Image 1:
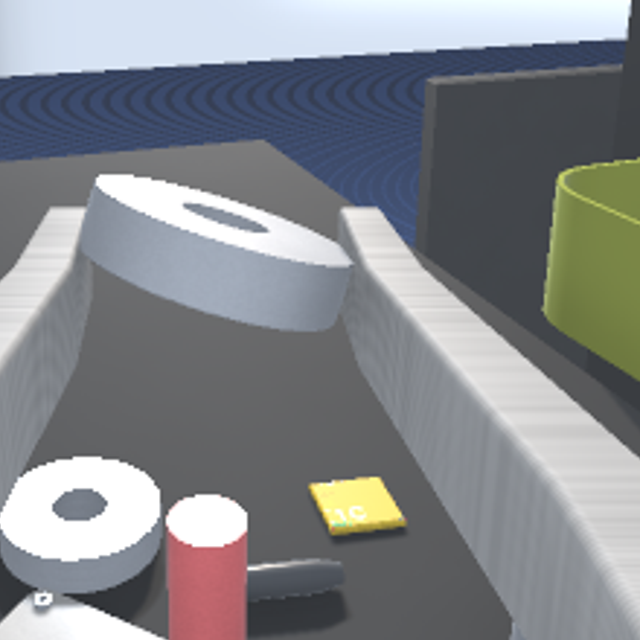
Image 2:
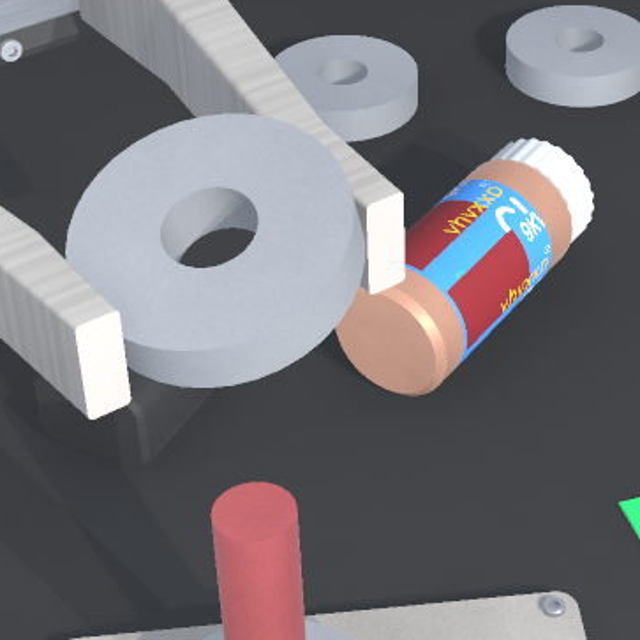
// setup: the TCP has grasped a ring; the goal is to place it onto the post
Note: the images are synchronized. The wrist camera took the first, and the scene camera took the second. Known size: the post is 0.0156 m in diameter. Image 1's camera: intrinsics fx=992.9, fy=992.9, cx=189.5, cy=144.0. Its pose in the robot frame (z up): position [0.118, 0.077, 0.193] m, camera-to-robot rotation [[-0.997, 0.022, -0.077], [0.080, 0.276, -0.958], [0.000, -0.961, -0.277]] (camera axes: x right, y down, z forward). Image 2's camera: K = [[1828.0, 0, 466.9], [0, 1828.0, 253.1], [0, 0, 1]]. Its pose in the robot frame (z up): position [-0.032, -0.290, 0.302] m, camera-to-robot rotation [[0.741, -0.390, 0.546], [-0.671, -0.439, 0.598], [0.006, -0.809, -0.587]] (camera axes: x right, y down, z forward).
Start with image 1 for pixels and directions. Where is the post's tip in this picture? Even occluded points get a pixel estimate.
(207, 520)

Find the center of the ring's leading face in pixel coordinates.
(206, 278)

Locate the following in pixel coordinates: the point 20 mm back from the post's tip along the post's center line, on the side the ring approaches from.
(208, 429)

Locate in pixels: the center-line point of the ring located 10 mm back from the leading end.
(222, 224)

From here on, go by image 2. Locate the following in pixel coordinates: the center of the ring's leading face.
(225, 266)

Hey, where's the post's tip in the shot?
(254, 511)

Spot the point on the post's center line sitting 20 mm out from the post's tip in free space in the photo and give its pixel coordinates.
(247, 428)

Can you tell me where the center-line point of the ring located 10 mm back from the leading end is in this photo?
(210, 231)

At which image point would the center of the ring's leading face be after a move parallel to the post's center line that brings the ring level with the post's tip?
(245, 498)

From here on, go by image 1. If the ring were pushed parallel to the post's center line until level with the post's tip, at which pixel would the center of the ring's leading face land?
(204, 533)

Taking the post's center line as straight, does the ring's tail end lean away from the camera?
yes

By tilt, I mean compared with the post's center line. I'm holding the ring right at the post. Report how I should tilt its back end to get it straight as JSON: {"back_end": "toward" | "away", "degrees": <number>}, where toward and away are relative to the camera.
{"back_end": "toward", "degrees": 11}

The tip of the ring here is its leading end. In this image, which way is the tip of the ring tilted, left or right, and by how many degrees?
Left, 17 degrees

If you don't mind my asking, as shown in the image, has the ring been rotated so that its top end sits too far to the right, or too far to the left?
Its top end sits 17° too far to the right.

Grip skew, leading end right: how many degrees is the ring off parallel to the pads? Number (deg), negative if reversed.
-17

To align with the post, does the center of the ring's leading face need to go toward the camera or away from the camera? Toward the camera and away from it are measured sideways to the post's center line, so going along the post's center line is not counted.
away

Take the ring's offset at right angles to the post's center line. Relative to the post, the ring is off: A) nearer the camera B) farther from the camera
A
